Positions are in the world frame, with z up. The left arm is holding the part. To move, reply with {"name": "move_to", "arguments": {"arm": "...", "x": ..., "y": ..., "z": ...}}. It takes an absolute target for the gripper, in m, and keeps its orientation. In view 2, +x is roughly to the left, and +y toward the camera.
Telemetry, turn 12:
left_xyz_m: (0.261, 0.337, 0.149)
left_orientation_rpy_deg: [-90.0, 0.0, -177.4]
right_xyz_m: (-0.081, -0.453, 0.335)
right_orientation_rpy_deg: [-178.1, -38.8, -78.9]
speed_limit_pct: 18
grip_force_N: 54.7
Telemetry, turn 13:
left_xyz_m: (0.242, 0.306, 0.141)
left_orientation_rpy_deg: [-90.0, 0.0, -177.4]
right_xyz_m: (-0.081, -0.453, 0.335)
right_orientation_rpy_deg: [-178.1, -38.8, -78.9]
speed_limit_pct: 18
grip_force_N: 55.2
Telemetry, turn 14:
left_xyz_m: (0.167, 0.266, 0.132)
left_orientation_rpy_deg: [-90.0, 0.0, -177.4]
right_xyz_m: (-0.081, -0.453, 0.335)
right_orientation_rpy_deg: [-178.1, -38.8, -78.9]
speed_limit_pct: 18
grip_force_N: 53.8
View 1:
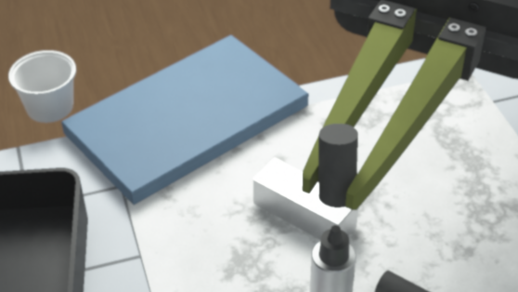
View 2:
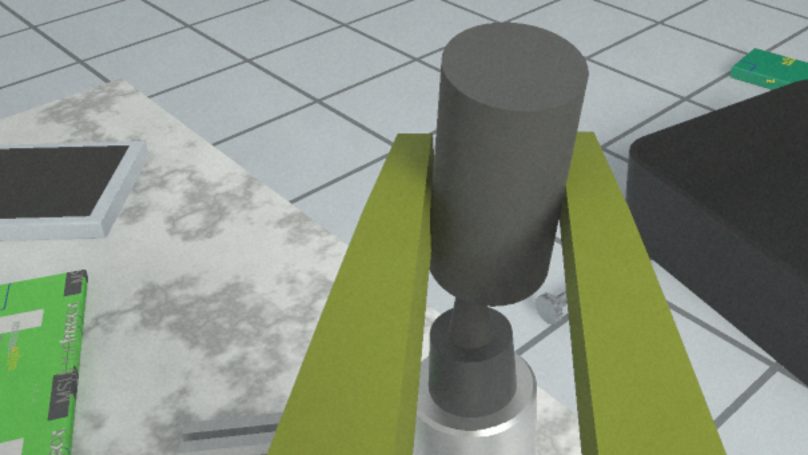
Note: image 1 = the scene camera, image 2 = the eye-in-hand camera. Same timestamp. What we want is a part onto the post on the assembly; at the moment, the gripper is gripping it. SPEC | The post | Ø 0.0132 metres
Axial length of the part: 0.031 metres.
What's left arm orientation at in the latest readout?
[-90.0, 0.0, -177.4]

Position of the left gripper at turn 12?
(0.261, 0.337, 0.149)

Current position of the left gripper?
(0.167, 0.266, 0.132)
